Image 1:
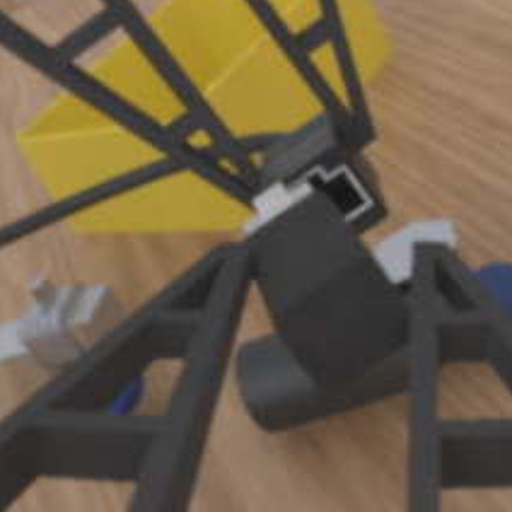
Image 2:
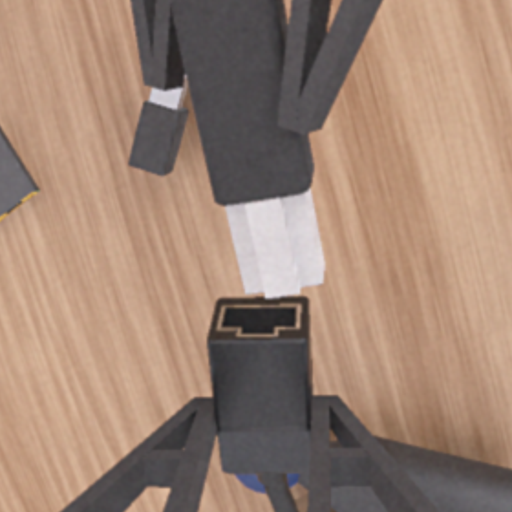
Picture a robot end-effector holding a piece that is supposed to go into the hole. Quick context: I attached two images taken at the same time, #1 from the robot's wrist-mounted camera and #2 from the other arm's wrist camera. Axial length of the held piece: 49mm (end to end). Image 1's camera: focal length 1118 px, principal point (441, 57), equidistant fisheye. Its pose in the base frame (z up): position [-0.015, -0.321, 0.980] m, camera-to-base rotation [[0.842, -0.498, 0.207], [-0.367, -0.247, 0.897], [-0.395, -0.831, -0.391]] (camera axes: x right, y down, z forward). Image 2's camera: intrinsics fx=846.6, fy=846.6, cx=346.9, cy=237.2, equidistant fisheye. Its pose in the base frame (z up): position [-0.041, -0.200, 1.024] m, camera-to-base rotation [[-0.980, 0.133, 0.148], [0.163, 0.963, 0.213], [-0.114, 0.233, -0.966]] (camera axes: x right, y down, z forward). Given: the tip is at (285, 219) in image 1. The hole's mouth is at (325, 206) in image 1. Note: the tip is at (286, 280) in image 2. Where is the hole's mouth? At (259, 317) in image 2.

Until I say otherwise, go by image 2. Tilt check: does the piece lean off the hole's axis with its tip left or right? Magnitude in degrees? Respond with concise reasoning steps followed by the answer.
Tip at (286, 280)
30 mm back along its center line: (245, 87)
If it were straight, that would be at (277, 84)
The difference has a component of 31.2 px left
At about 7.23 px/mm, that's 31.2 / 7.23 = 4.3 mm
Its tail end leans asin(4.3 / 30) = 8° that way, so its tip points right
Answer: right, 8°
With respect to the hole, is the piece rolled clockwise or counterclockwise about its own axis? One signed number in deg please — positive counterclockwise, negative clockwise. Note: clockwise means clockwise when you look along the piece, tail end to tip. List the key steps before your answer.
Across its tip, its midline runs from (248, 285) to (324, 275)
Matched to the hole, that would run from (248, 286) to (324, 274)
So it's rolled about 2° clockwise
Answer: -2
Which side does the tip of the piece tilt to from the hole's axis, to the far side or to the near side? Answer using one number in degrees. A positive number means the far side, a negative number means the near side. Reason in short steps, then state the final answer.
If it were straight, the piece would be seen about 64° from end-on
It's seen about 65° from end-on
Its tail end leans 65 - 64 = 1° to the far side, so its tip points to the near side
Answer: -1
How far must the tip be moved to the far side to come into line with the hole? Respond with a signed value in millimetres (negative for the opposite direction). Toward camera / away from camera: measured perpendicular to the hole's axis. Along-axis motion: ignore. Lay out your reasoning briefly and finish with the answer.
Image 2: tip at (286, 280), hole at (259, 317)
Image 1: tip at (285, 219), hole at (325, 206)
Let g be the gap along the axis, d the offset away from image 2's camera, and s the offset to the right in image 2
s ≈ 4.4 mm
In image 2 it looks 5.3 mm out along the axis: 0.88 g + 0.48 d - 0.01 s = 5.3
In image 1 it looks 1.1 mm out along the axis: 0.31 g + 0.81 d + 0.49 s = 1.1
Solving: g = 8.6 mm, d = -4.6 mm
Answer: 4.6
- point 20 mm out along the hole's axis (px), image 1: (331, 249)
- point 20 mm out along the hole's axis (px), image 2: (251, 199)
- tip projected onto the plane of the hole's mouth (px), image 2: (288, 329)
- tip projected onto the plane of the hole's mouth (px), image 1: (285, 202)
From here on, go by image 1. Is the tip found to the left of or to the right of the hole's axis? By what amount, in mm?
left, 6.3 mm
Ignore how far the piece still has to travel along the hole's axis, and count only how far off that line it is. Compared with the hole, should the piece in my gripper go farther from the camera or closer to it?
It should go farther from the camera.
